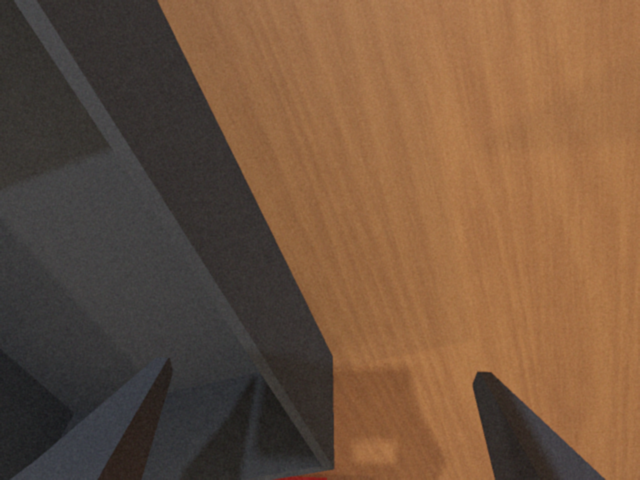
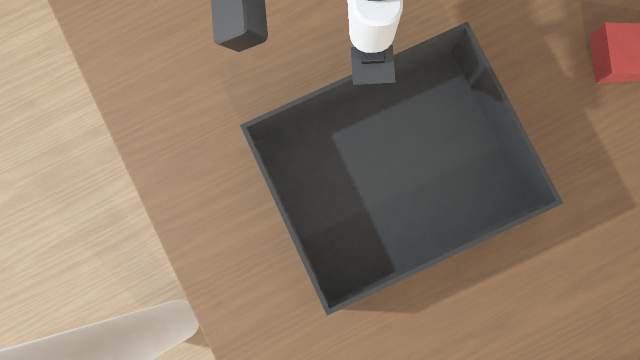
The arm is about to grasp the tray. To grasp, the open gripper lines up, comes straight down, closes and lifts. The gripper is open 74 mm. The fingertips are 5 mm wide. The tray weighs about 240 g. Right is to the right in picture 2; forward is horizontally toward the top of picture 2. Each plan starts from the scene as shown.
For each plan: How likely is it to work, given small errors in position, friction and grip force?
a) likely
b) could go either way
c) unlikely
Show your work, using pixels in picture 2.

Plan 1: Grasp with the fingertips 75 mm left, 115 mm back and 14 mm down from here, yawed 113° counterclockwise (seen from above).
Open fingertips: (225, 195) and (309, 154)
Their height above the table: 65 mm
Way in: clear.
Between the pads: nothing. They close 7 mm short of it.
Answer: c

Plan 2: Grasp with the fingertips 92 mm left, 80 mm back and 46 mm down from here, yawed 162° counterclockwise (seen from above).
Open fingertips: (240, 180) and (264, 97)
Their height above the table: 33 mm
Way in: clear.
The fingers overlap it by 25 mm from their tips.
They meet a corner or a slope.
That's too steep for friction to hold.
Answer: c

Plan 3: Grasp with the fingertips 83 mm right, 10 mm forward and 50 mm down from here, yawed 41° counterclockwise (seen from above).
Open fingertips: (424, 10) and (485, 68)
Their height above the table: 29 mm
Way in: a finger hits the tray at (489, 62).
Answer: c

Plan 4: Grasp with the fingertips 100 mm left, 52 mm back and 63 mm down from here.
Open fingertips: (244, 71) and (247, 153)
Their height above the table: 16 mm
Way in: a finger hits the tray at (248, 143).
Answer: c
